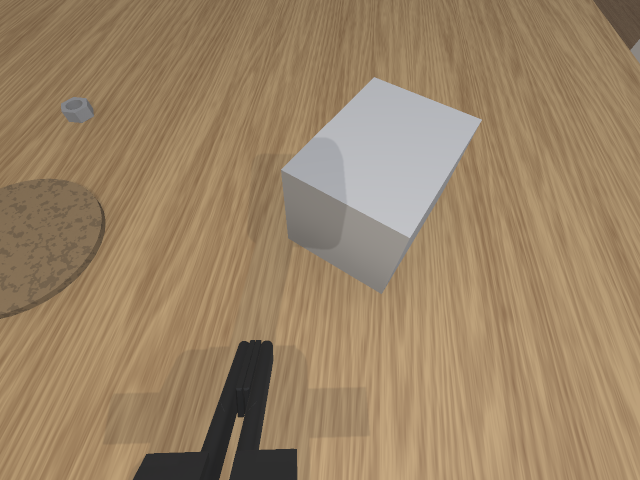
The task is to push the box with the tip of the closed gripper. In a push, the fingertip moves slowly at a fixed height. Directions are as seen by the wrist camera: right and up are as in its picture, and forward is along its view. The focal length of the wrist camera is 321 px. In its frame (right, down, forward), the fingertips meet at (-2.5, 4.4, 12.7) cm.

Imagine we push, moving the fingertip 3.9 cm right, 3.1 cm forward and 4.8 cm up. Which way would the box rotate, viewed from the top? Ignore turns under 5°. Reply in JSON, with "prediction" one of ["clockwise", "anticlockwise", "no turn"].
{"prediction": "no turn"}
